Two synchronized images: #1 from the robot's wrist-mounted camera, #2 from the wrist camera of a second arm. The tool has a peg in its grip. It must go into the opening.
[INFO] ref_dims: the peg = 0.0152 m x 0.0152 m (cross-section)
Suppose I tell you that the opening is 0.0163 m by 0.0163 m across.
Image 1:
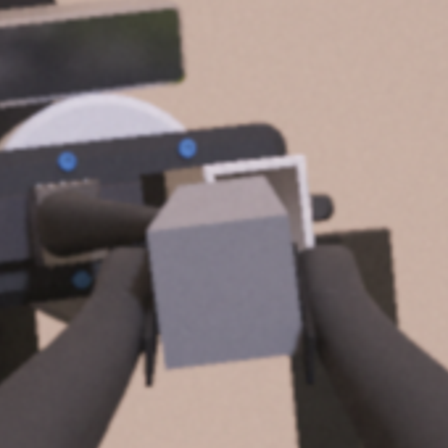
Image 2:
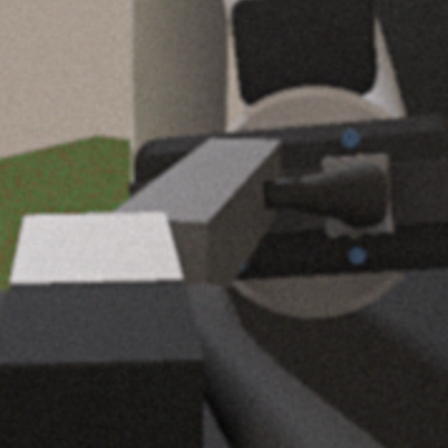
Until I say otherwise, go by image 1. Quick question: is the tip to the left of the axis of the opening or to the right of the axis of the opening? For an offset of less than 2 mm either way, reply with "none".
left
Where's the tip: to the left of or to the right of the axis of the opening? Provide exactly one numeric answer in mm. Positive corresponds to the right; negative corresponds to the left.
-9
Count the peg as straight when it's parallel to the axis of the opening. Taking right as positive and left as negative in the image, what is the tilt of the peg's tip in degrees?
14°
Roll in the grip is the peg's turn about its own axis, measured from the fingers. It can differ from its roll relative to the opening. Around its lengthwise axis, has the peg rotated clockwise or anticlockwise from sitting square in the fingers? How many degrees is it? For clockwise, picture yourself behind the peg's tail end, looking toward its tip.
anticlockwise, 6 degrees
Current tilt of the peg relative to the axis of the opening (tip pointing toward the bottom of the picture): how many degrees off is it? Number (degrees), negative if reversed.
-4
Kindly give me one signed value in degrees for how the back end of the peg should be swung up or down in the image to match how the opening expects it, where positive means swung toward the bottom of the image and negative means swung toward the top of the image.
-4°
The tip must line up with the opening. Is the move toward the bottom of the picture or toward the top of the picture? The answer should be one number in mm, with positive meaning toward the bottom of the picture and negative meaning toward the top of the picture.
-2
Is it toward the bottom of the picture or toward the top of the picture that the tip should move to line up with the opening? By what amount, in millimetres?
up, 2 mm
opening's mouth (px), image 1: (260, 213)
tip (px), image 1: (226, 223)
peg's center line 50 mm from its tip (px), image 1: (226, 250)
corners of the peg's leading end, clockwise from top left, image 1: (178, 186), (263, 175), (273, 260), (189, 270)
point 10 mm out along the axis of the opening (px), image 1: (275, 213)
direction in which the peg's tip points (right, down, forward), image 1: [0.00, -0.10, 1.00]
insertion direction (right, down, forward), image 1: [-0.24, -0.03, 0.97]
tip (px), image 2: (155, 270)
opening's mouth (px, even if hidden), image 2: (96, 281)
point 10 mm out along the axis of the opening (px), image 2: (96, 263)
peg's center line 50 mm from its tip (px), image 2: (210, 211)
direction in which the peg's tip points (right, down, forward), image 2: [-0.25, 0.23, -0.94]
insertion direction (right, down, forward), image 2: [0.00, 0.27, -0.96]
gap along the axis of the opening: 8 mm
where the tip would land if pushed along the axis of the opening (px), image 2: (158, 285)
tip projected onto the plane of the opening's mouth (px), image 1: (215, 222)
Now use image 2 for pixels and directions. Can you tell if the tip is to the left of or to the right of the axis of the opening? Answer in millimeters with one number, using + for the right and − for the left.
9
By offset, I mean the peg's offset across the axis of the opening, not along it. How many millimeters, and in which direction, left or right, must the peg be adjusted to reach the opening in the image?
9 mm, left
